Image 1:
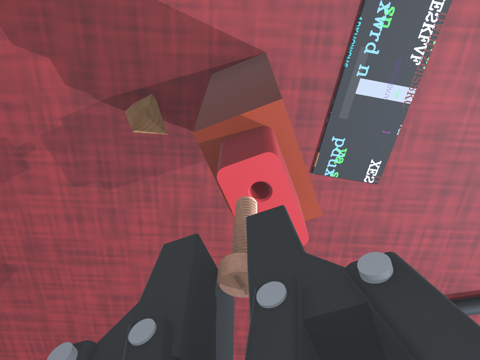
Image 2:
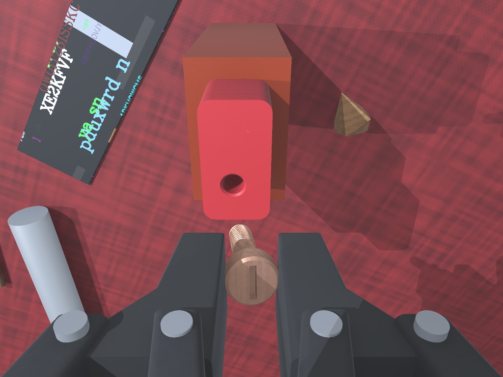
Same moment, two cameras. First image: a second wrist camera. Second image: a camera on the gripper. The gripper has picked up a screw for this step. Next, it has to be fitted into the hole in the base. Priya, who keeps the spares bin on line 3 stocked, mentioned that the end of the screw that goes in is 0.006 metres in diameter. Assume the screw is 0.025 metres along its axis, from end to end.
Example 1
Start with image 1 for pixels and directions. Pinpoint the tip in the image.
(246, 203)
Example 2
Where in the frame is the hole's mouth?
(260, 191)
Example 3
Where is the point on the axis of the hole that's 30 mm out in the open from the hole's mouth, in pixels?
(265, 252)
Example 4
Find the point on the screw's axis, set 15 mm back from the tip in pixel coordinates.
(244, 247)
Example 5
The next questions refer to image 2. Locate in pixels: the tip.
(240, 233)
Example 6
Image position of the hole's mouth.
(233, 185)
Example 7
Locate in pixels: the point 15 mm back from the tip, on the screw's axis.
(246, 259)
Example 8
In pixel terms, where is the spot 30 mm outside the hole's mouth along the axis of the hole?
(227, 247)
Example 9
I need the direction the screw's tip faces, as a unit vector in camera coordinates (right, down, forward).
[-0.13, -0.29, 0.95]
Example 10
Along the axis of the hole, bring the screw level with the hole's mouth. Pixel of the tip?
(241, 203)
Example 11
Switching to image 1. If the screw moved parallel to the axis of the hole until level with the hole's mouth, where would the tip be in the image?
(246, 177)
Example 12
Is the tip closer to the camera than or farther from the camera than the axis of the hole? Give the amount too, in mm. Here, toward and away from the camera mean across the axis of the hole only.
5 mm closer
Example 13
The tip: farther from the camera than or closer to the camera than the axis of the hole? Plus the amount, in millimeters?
5 mm closer
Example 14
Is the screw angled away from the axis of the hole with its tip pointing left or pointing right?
Right
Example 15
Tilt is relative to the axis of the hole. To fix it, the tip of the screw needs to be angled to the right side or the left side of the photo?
It needs to be angled to the left side.
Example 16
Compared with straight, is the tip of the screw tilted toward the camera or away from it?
The tip is tilted 14° toward the camera.
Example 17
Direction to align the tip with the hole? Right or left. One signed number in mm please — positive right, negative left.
+4
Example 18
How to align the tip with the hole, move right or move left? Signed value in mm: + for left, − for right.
-4
